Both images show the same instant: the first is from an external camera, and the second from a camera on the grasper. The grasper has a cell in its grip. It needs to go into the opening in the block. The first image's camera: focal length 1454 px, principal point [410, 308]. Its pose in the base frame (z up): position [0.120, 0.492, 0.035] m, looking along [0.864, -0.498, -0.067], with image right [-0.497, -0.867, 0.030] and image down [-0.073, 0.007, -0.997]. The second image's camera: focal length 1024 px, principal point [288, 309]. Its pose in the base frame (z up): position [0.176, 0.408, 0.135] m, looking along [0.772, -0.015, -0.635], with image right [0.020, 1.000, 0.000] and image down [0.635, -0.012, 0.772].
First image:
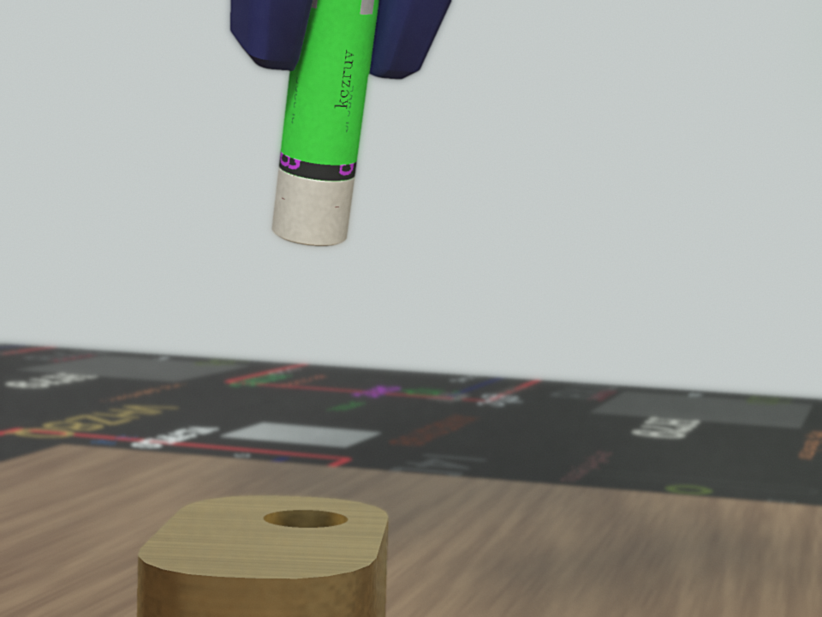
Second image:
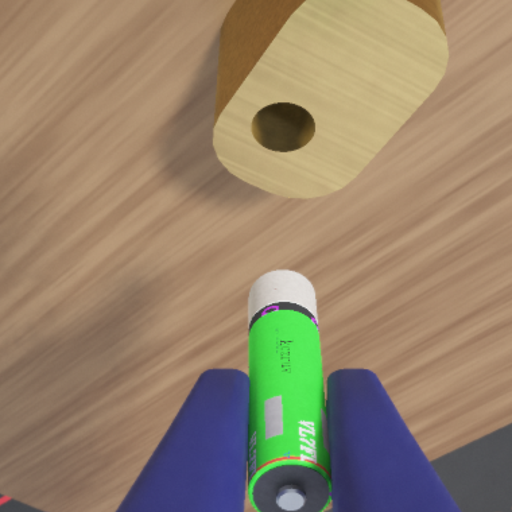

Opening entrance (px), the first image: [305, 518]
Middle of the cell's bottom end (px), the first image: [309, 235]
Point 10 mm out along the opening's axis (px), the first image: [307, 446]
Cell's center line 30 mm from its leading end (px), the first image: [336, 15]
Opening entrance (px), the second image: [283, 127]
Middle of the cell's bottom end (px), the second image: [282, 296]
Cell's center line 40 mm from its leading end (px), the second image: [289, 471]
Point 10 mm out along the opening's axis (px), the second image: [283, 165]
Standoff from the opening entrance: 38.8 mm
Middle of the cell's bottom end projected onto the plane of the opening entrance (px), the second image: [282, 133]
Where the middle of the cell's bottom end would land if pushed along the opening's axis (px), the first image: [301, 516]

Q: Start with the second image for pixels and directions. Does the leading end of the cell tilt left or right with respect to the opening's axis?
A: Left

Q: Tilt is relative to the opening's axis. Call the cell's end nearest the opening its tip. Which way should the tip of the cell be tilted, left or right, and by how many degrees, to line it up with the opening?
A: Right, 2 degrees

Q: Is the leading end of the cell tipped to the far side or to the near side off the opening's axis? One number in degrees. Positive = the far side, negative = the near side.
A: 17

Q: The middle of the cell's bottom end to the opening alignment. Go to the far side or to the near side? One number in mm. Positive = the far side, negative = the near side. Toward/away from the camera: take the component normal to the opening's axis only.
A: -1.5

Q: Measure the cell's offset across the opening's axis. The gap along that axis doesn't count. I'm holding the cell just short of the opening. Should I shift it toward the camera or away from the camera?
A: I should shift it toward the camera.
